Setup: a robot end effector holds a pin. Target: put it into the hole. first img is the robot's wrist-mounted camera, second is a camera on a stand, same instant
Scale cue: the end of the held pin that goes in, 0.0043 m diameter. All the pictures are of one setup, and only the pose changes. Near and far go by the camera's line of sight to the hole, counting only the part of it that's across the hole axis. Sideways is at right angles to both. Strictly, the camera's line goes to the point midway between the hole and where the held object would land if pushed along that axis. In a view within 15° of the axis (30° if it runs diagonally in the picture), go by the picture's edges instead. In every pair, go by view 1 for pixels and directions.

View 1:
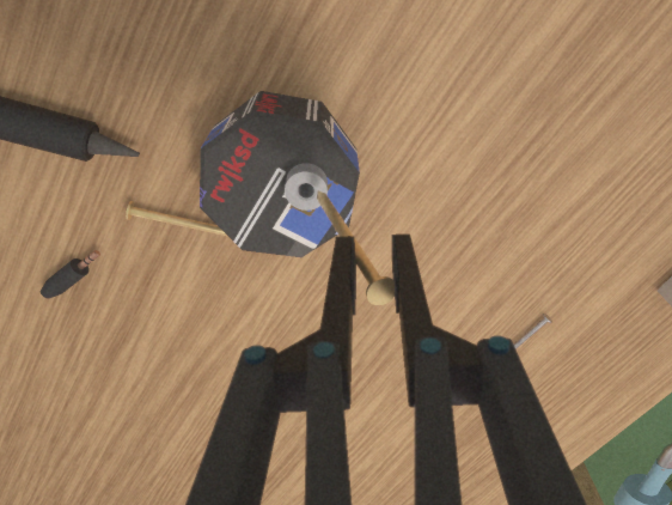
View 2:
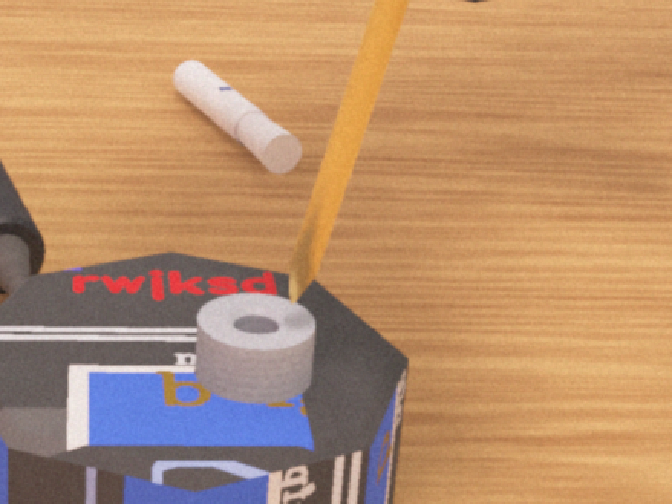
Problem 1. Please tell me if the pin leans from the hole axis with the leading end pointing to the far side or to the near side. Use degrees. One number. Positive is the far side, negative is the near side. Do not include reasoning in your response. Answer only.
3

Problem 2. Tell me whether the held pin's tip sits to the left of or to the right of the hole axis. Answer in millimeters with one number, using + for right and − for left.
5

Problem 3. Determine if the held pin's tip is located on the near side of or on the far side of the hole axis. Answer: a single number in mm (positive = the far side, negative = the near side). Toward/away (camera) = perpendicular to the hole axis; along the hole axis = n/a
-3

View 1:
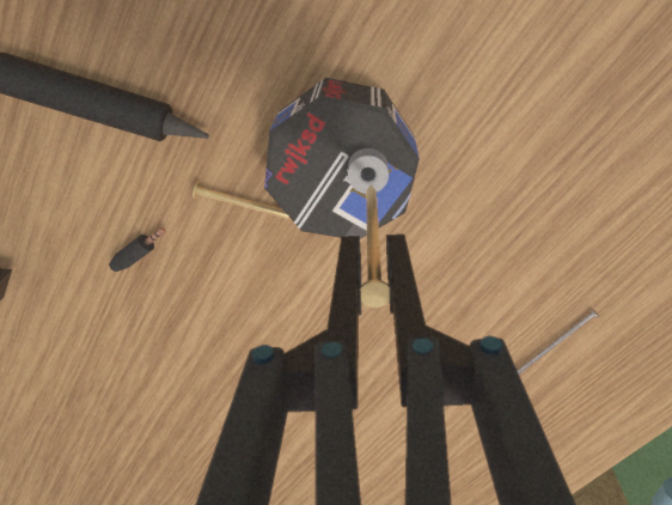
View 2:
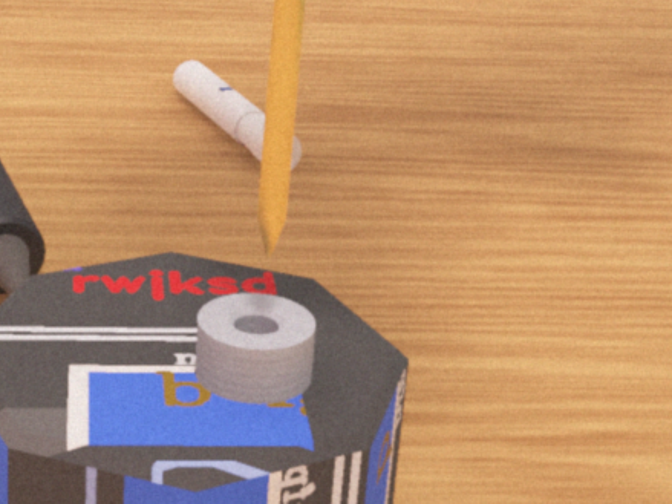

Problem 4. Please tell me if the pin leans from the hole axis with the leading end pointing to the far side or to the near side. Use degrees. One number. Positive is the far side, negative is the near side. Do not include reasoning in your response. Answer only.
0

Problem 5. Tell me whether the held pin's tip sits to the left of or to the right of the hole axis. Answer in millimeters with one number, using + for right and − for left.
1

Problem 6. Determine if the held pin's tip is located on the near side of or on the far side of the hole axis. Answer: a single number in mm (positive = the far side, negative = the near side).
0

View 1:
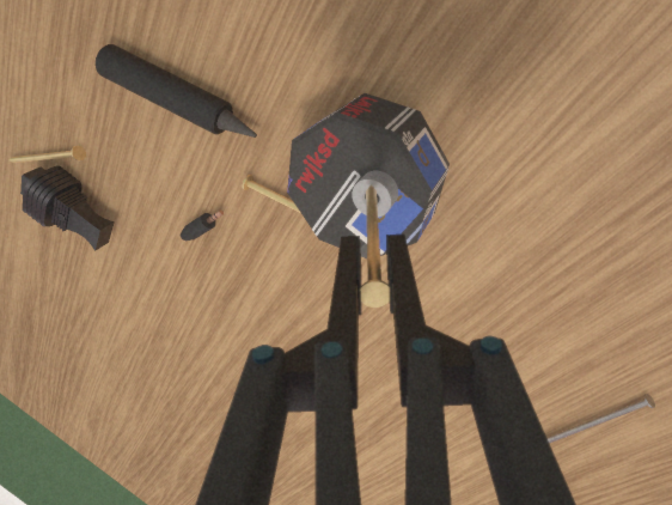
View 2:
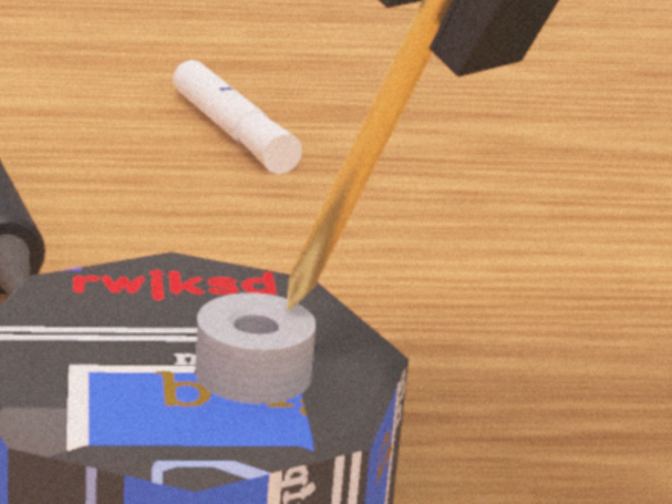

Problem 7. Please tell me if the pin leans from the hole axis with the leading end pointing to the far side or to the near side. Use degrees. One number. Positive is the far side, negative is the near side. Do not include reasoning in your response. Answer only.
15

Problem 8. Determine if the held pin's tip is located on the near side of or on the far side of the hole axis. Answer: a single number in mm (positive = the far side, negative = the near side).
-5

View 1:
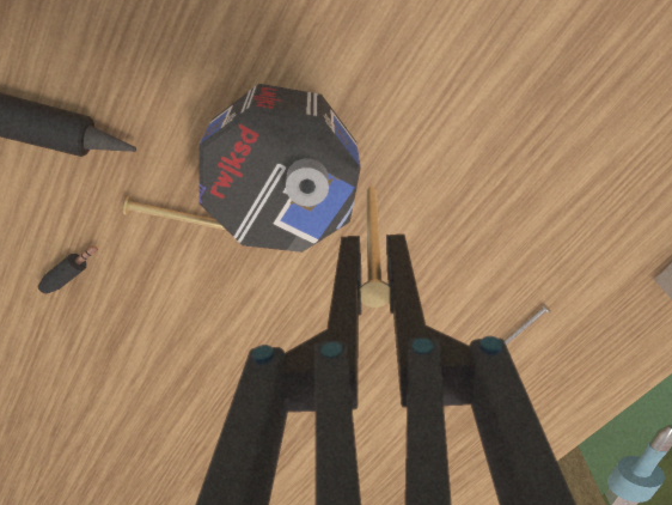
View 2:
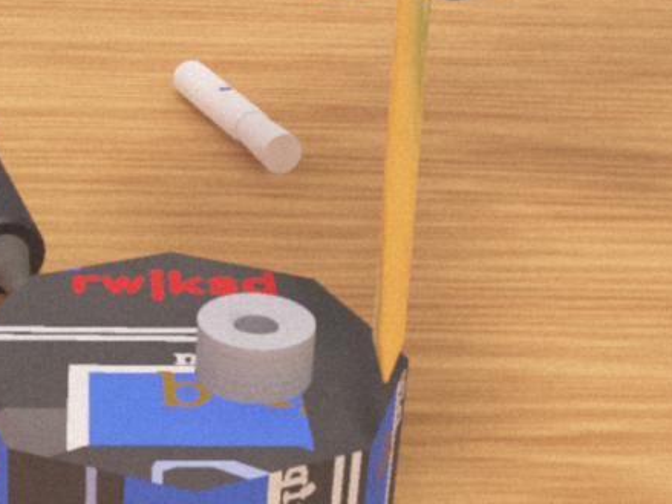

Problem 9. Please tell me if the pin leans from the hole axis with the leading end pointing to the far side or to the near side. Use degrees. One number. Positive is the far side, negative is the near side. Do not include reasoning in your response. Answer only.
2

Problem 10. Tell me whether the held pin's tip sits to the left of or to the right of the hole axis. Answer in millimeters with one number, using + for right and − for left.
26

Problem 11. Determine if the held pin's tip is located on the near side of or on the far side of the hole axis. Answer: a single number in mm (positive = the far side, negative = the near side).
0

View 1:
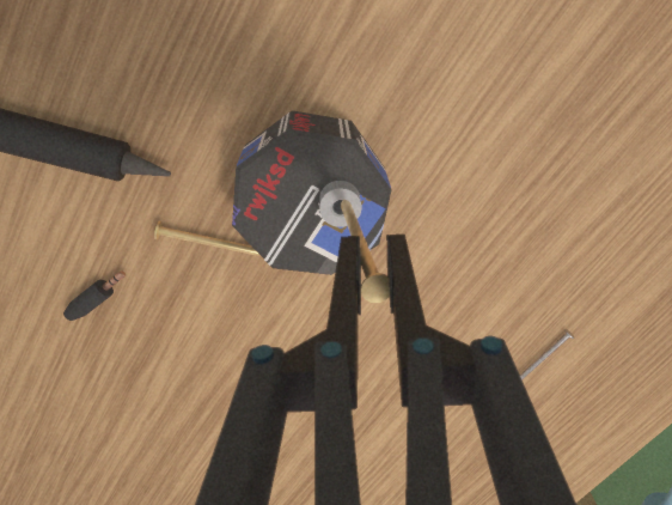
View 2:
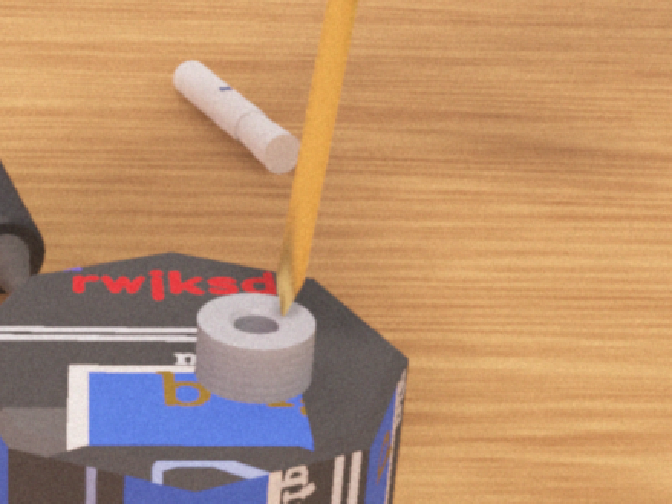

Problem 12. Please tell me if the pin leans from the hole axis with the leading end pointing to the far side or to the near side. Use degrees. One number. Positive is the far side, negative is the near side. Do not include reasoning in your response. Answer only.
3

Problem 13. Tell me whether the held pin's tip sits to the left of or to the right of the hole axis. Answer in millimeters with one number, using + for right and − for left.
2

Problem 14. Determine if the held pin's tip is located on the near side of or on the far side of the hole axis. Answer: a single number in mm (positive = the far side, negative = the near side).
-4
